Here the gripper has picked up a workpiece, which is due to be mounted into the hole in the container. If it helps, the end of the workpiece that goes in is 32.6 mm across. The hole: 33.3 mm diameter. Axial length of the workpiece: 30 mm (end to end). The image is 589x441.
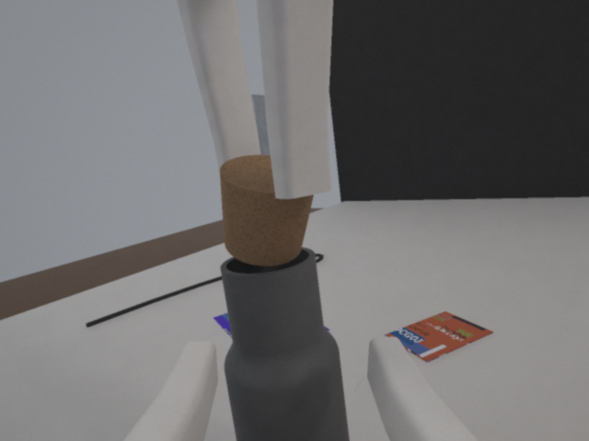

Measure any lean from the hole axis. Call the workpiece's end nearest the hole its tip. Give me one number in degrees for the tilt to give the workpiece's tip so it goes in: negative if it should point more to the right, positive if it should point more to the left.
-11°
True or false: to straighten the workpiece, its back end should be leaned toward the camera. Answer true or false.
false
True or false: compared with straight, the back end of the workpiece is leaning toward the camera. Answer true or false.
true
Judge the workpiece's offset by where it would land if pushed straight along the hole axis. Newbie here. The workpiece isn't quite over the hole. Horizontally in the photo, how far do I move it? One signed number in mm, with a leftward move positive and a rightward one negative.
-1 mm
